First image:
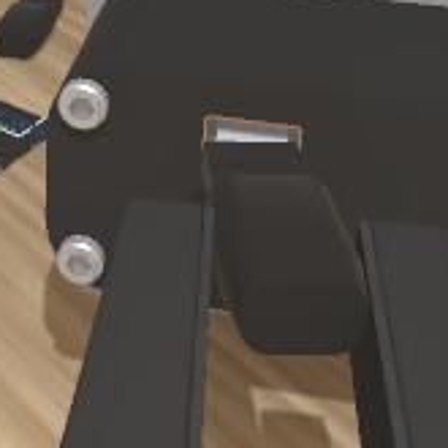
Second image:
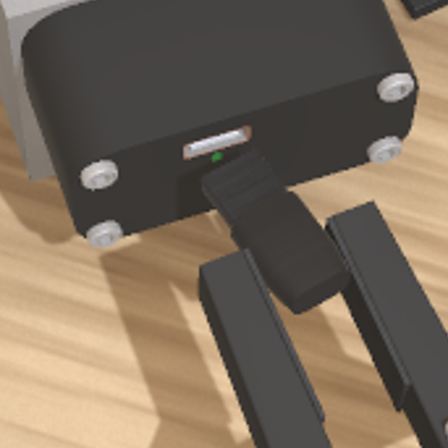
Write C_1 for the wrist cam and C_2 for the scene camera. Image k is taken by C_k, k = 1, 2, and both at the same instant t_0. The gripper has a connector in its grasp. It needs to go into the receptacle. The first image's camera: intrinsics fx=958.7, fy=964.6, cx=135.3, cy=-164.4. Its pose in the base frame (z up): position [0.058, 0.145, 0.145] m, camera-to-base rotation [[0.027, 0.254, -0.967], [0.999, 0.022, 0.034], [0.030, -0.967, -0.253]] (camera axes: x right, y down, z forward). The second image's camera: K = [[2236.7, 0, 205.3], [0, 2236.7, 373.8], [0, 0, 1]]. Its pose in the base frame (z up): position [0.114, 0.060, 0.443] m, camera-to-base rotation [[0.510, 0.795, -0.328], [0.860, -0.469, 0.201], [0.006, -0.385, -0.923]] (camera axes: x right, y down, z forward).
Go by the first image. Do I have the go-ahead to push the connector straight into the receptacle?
Not yet. Swing the connector's tail end 13 degrees left and 7 degrees away from the camera, pivoting on its tip. Move the connector 1 mm away from the camera. Then push it straight in.
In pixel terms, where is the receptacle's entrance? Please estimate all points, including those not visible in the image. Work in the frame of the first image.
(251, 139)
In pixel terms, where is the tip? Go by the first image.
(249, 157)
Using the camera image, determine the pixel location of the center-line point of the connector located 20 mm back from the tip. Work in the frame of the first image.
(280, 247)
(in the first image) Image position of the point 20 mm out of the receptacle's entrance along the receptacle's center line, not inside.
(240, 234)
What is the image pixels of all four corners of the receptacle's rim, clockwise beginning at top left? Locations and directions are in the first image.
(206, 117), (299, 128), (297, 161), (205, 149)
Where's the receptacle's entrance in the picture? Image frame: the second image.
(216, 142)
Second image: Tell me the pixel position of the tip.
(228, 168)
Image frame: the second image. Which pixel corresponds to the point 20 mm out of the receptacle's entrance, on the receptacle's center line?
(251, 233)
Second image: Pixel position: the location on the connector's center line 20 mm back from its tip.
(286, 246)
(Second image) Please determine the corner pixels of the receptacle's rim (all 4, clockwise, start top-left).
(185, 145), (248, 127), (247, 139), (185, 158)
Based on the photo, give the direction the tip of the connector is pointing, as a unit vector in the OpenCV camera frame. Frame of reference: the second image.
[-0.52, -0.74, 0.42]
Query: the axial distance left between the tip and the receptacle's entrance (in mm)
7
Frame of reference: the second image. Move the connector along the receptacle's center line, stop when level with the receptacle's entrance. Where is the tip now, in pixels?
(216, 139)
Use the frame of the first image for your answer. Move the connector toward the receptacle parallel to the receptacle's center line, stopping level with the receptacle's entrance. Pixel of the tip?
(252, 129)
